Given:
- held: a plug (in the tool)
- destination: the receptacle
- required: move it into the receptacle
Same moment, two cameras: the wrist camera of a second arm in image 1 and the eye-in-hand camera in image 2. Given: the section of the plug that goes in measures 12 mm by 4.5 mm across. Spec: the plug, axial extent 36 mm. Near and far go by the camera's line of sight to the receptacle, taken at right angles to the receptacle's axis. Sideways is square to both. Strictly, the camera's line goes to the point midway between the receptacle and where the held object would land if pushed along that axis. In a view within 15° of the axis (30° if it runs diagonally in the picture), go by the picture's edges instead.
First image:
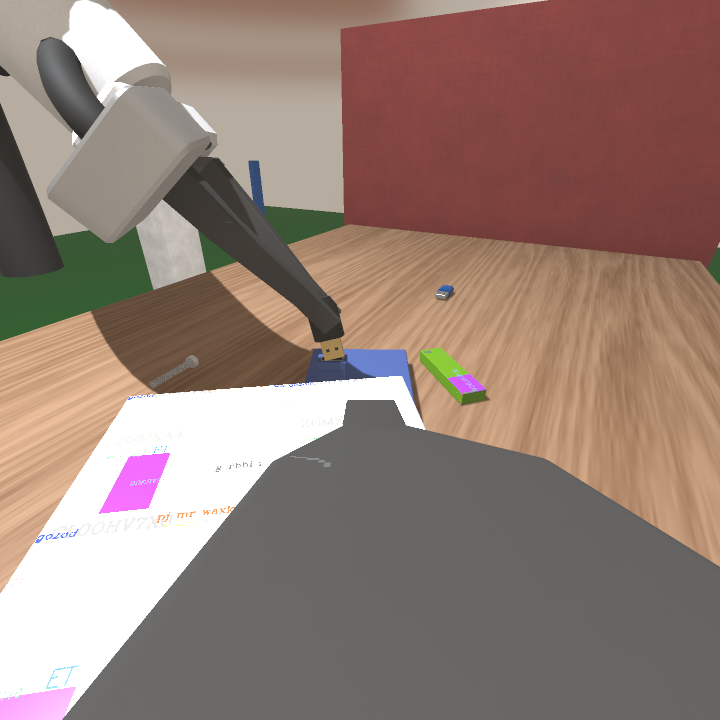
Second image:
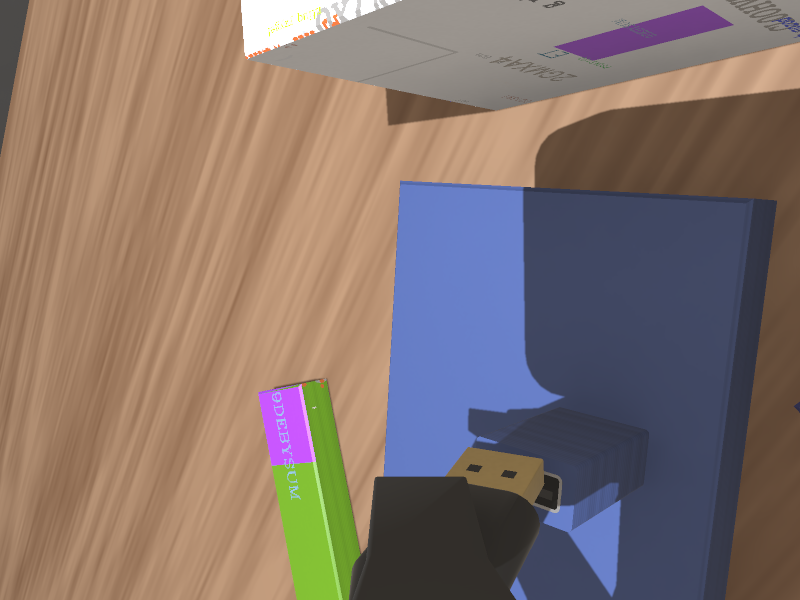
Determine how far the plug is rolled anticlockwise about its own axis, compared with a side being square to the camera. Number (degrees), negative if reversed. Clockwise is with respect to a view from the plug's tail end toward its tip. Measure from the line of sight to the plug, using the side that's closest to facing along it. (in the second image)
+31

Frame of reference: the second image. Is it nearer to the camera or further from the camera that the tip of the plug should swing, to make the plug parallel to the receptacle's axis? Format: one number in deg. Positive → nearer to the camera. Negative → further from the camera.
+4

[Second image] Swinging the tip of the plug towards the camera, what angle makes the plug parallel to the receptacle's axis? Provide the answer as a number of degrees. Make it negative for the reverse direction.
+4

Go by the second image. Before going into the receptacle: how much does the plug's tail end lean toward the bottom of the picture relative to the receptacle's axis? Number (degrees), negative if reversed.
+18
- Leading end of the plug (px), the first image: [335, 357]
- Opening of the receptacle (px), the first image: [332, 358]
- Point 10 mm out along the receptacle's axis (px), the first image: [331, 343]
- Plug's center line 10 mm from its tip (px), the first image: [330, 341]
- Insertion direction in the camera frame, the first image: [0.00, 0.87, 0.50]
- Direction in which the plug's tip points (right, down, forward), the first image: [0.24, 0.93, 0.28]
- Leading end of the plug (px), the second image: [505, 465]
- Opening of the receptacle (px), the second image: [522, 482]
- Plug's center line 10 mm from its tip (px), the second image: [481, 500]
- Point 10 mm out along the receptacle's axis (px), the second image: [484, 500]
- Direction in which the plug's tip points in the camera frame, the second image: [0.45, -0.32, 0.84]
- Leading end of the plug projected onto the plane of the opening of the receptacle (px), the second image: [512, 462]
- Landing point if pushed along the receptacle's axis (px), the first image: [335, 360]

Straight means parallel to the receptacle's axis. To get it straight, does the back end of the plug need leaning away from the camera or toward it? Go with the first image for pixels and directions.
Toward the camera

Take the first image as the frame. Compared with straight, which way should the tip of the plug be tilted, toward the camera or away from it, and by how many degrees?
Away from the camera, 14°
